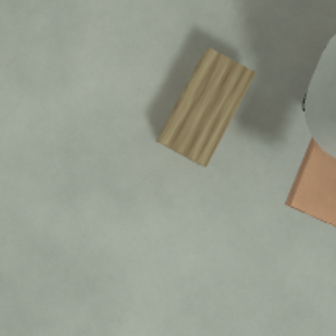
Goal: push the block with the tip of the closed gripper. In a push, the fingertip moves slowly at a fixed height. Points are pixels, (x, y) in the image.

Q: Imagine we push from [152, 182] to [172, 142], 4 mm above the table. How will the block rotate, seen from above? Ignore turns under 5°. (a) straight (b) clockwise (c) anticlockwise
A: a
